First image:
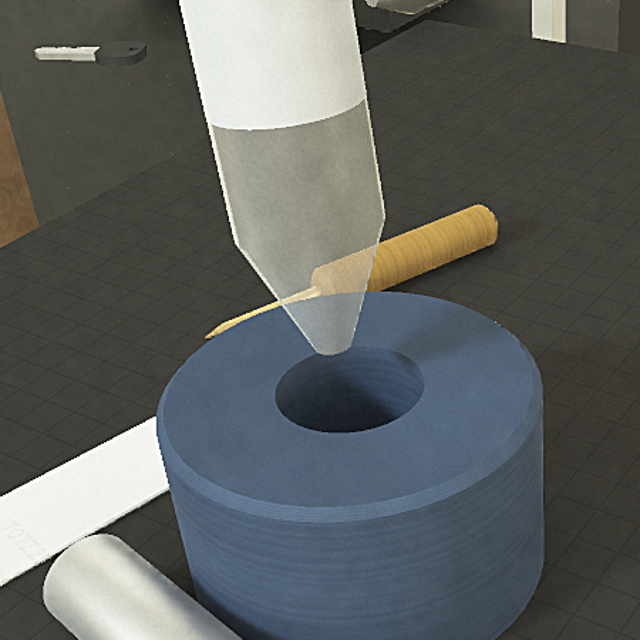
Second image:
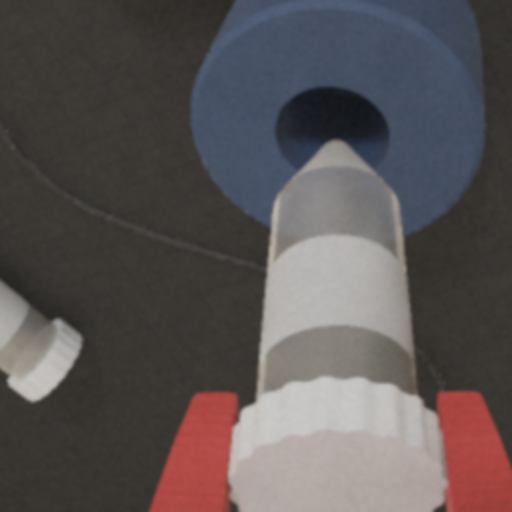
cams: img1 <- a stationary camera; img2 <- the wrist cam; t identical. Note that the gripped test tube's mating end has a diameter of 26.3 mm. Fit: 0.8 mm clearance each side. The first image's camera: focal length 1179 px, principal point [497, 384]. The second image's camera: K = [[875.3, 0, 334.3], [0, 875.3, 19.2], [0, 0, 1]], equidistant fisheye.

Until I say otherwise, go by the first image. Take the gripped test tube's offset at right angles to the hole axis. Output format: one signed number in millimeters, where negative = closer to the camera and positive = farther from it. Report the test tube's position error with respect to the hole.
1

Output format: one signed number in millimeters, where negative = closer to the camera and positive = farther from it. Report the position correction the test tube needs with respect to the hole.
-1

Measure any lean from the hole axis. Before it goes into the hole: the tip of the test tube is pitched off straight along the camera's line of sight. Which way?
Toward the lens

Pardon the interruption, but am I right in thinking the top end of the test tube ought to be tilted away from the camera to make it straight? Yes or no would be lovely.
No

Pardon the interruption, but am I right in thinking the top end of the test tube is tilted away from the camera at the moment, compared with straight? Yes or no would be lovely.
Yes

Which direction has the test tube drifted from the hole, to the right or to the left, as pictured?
It has drifted to the left.

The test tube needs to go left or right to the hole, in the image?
Right

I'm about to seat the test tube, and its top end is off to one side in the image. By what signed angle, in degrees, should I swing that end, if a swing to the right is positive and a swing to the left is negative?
3.0°

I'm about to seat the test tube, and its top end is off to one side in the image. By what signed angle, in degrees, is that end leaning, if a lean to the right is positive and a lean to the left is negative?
-3.0°

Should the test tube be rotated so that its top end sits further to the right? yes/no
yes
